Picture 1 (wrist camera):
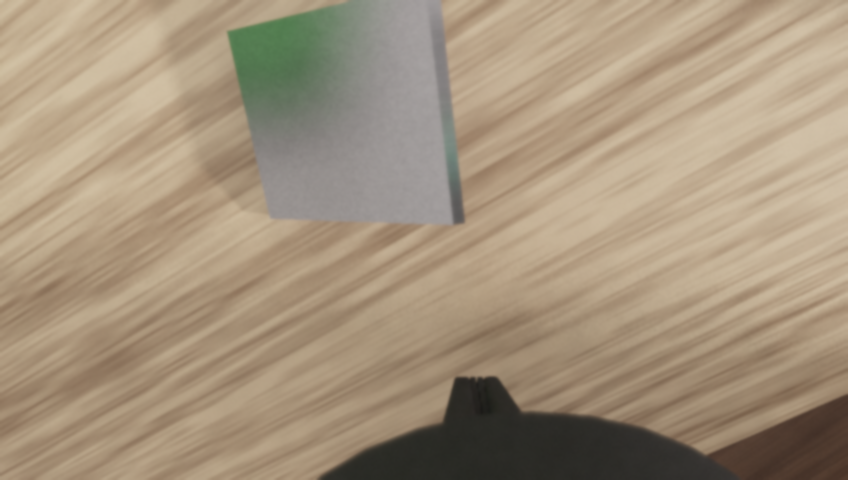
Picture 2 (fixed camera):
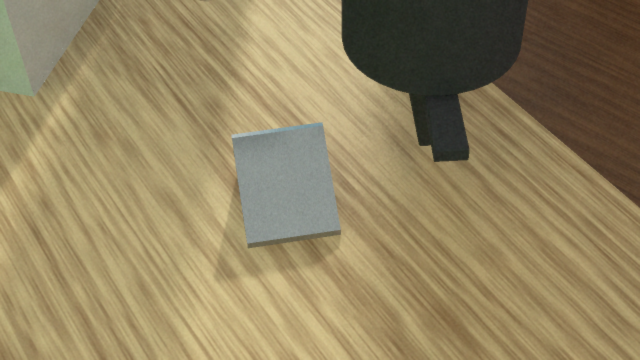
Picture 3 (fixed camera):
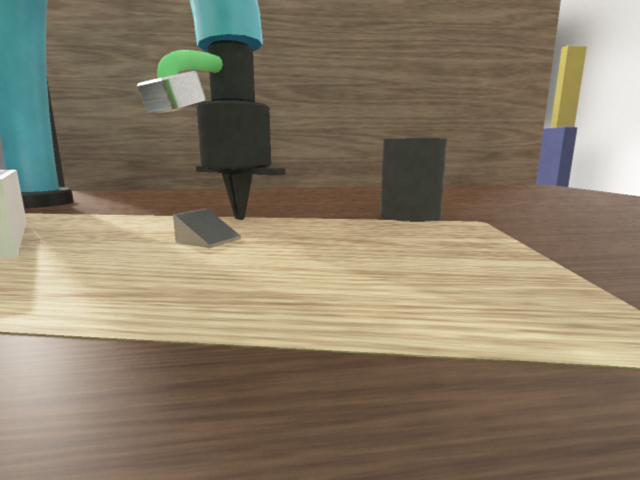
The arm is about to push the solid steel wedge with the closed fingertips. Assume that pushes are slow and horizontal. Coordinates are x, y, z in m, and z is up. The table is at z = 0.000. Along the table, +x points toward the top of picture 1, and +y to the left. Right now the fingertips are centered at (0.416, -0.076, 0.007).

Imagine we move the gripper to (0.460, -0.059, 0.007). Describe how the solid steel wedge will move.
It slides along with almost no turn.

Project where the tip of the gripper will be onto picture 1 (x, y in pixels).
(398, 185)

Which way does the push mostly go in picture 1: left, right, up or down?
up
